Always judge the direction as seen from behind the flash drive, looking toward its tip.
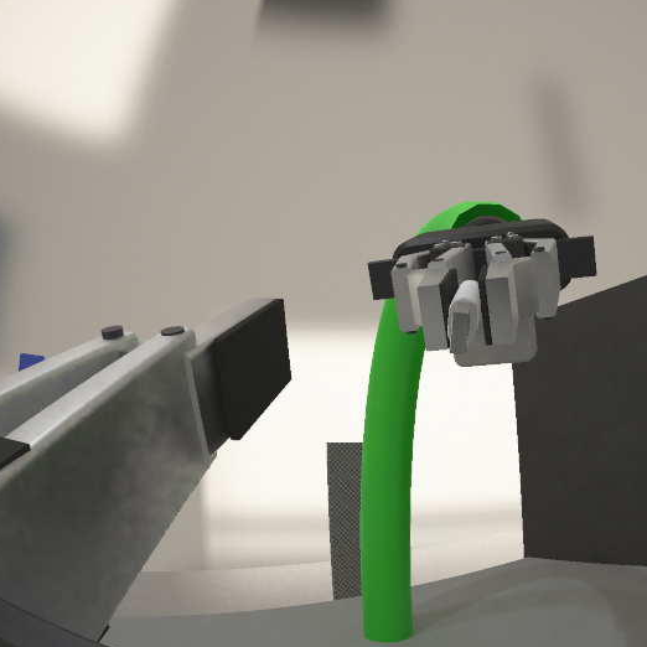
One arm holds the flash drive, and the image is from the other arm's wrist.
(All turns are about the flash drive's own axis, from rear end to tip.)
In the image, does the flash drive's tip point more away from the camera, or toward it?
toward

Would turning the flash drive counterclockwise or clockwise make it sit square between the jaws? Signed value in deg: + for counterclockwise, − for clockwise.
-12

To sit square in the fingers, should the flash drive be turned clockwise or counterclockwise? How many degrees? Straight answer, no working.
12° clockwise
